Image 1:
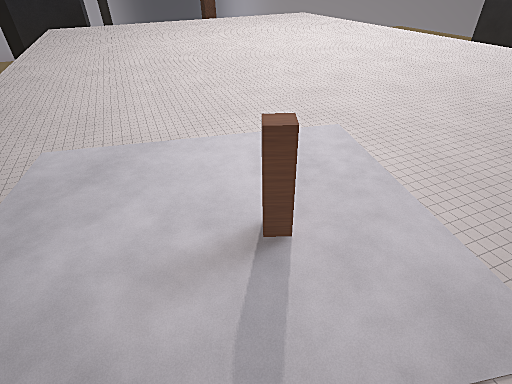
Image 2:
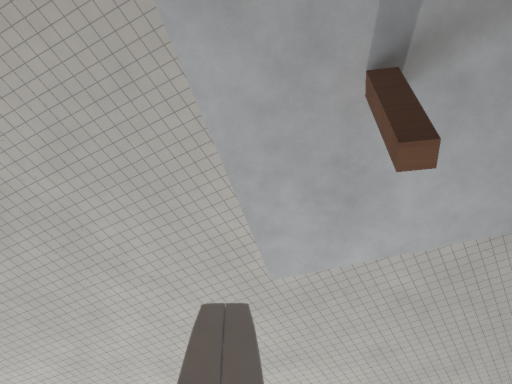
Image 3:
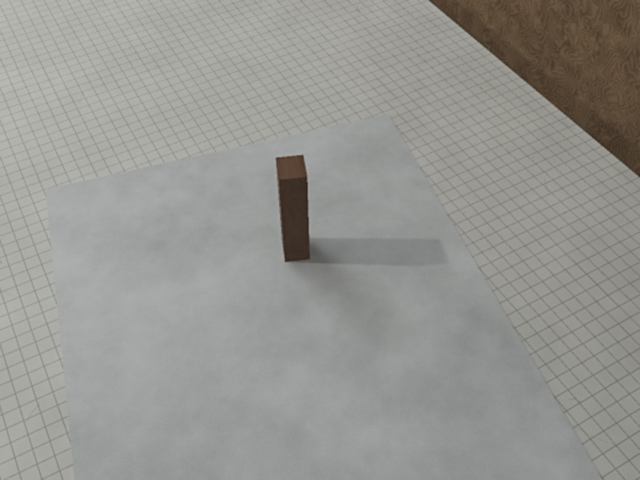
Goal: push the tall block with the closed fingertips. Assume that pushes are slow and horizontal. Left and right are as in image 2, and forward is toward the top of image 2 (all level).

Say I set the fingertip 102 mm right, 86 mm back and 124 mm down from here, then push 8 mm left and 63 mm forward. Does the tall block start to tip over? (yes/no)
yes
